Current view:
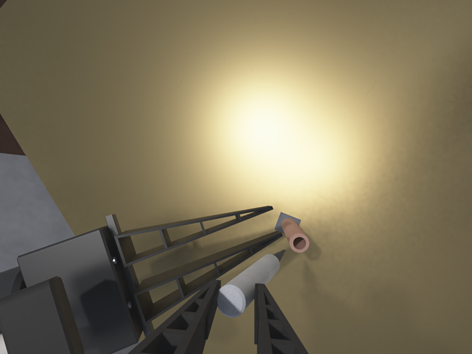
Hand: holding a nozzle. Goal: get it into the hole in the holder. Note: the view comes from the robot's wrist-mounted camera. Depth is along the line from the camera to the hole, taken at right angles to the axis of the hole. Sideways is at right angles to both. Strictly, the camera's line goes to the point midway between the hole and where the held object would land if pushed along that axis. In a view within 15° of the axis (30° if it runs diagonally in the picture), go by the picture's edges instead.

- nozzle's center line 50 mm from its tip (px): (271, 262)
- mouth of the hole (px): (299, 243)
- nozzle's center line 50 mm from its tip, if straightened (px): (292, 272)

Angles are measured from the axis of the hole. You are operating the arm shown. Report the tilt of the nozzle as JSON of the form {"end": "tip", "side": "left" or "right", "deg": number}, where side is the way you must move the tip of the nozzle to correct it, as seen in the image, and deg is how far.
{"end": "tip", "side": "left", "deg": 11}

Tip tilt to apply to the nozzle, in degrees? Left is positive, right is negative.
+11°
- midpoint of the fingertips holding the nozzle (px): (237, 290)

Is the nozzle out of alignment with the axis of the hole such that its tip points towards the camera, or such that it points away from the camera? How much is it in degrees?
away, 13°

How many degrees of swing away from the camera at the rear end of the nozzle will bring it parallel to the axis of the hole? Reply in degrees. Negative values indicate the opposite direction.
13
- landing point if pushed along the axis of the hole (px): (282, 245)
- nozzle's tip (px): (284, 250)

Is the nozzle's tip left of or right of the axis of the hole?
left
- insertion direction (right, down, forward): [0.07, -0.03, 1.00]

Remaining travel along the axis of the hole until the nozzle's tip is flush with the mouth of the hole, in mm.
Hard to tell at this size: roughly 4 to 31 mm. A closer look would settle it.
